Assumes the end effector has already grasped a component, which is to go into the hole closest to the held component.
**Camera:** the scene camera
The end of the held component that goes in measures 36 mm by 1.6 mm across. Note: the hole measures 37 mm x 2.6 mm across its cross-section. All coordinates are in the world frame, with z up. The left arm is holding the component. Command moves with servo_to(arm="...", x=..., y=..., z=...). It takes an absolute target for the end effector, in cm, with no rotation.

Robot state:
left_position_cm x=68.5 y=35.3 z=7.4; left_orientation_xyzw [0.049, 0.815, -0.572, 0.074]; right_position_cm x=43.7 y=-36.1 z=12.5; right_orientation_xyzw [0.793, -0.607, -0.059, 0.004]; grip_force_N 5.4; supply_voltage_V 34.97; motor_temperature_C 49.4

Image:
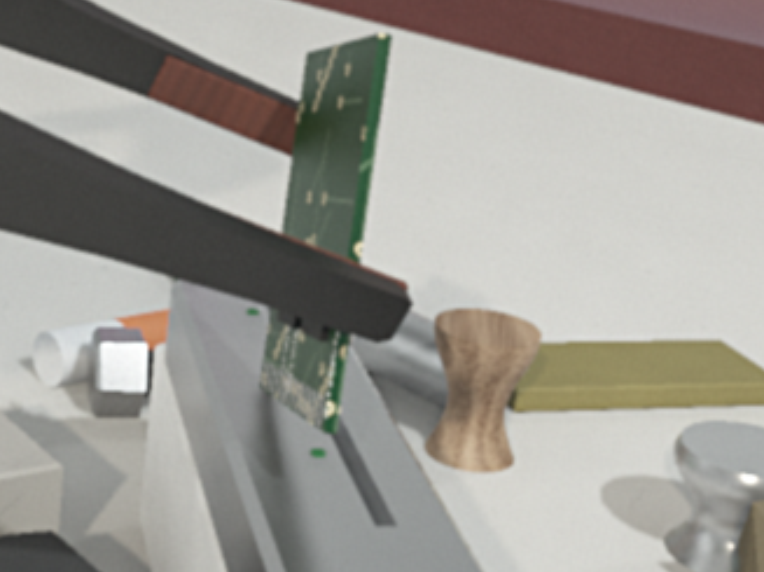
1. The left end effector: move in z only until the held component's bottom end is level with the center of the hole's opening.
servo_to(arm="left", x=68.5, y=35.3, z=6.9)
